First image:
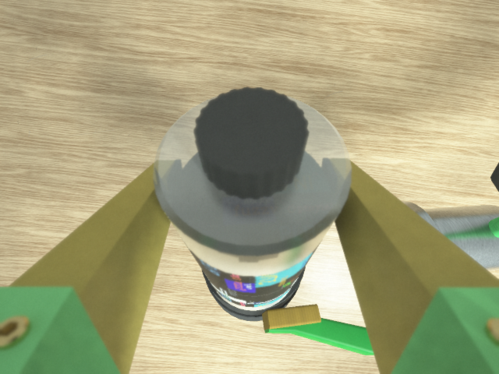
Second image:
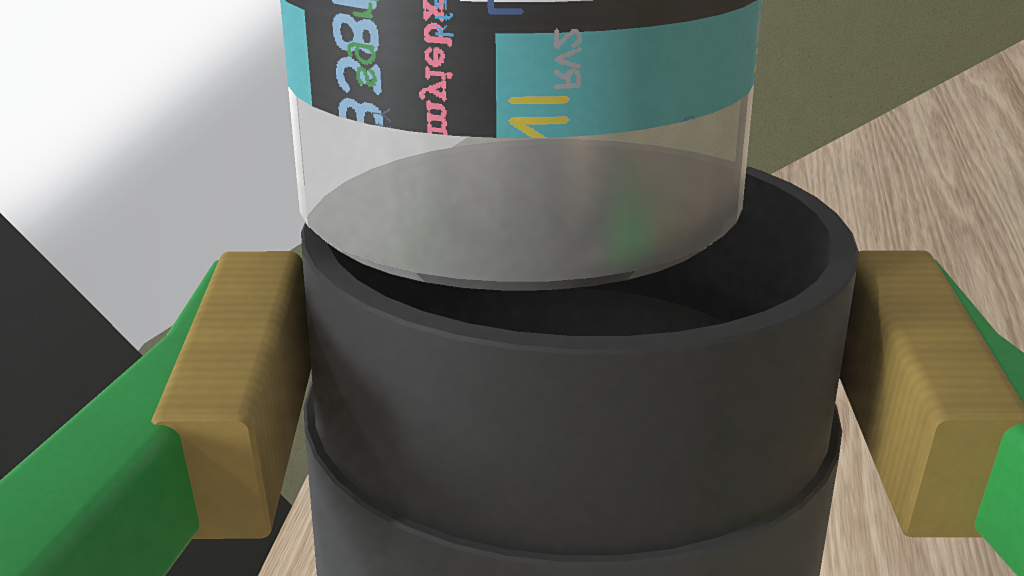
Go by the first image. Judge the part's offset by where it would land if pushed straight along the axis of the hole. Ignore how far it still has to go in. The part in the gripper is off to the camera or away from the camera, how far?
To the camera, 7.5 mm.
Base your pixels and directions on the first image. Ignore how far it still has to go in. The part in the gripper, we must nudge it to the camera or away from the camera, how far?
Away from the camera, 7.5 mm.
